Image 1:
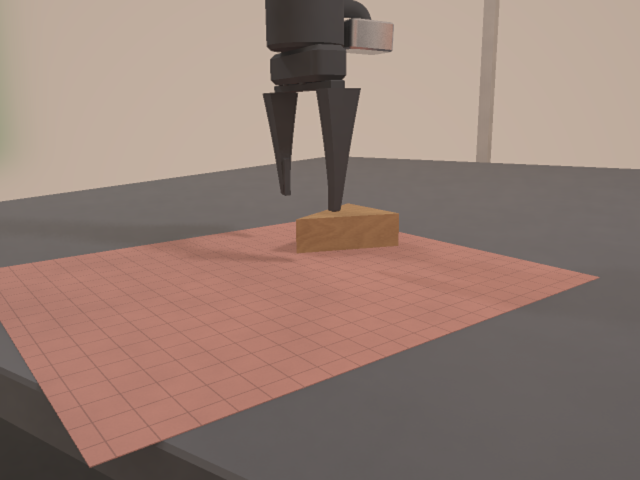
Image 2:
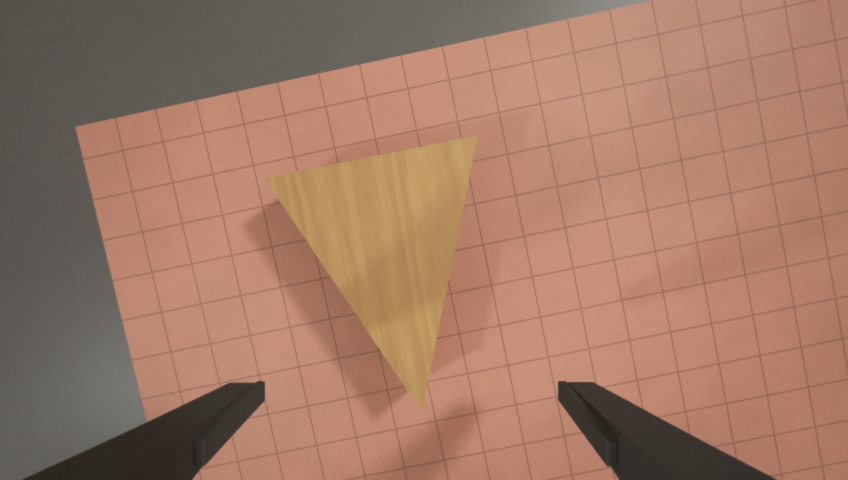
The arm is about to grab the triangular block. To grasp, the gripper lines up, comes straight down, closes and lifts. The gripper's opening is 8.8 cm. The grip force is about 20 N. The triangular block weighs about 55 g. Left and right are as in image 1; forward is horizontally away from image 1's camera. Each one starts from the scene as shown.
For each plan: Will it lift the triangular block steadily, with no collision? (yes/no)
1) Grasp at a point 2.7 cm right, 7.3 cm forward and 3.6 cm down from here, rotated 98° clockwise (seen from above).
no
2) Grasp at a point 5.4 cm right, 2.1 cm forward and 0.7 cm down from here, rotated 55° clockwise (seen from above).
no
